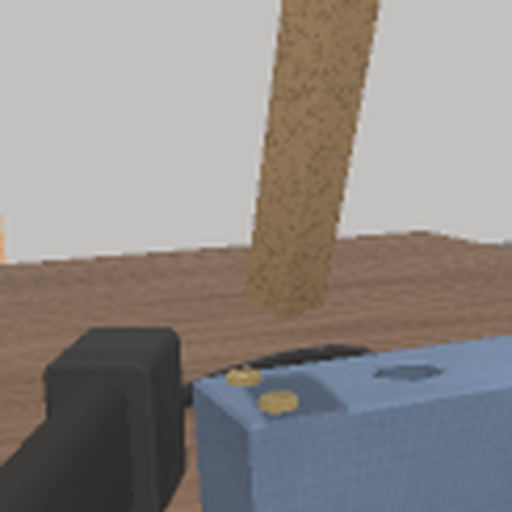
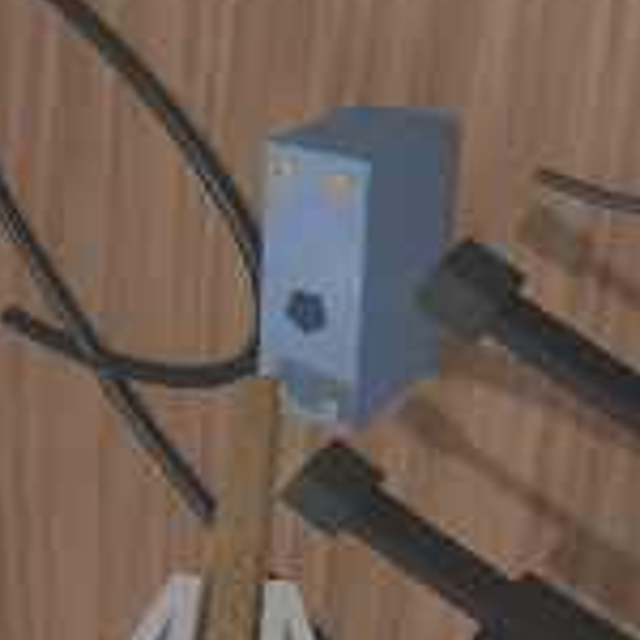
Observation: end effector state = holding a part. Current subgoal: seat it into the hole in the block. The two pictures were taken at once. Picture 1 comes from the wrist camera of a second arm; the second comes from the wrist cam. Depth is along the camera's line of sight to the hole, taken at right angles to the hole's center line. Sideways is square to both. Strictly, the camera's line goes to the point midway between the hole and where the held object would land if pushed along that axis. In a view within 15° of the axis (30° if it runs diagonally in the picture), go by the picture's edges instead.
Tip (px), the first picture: (284, 294)
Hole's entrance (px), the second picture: (305, 312)
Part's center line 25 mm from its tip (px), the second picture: (251, 453)
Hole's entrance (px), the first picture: (408, 370)
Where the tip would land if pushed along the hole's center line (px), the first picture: (288, 380)
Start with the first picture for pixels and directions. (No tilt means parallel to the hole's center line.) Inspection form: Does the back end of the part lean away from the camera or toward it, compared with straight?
The back end leans 28° toward the camera.
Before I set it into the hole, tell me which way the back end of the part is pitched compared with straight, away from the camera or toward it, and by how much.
Toward the camera by 28°
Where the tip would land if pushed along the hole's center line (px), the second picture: (287, 373)
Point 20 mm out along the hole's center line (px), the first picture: (404, 223)
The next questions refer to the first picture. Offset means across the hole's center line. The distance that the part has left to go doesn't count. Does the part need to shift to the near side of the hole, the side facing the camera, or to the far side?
far
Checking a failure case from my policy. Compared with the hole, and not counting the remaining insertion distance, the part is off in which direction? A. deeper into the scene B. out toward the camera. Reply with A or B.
B
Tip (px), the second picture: (258, 393)
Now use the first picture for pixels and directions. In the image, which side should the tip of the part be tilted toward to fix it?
Right
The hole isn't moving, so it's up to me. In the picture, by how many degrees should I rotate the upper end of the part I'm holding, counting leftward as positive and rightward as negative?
11°
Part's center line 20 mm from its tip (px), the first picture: (304, 162)
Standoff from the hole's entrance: 11.6 mm
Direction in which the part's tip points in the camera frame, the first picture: [-0.19, 0.78, 0.60]
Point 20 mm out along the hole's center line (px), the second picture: (253, 345)
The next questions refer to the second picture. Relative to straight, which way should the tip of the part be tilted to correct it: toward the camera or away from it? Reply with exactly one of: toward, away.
toward
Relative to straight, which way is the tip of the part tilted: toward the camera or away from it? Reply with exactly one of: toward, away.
away
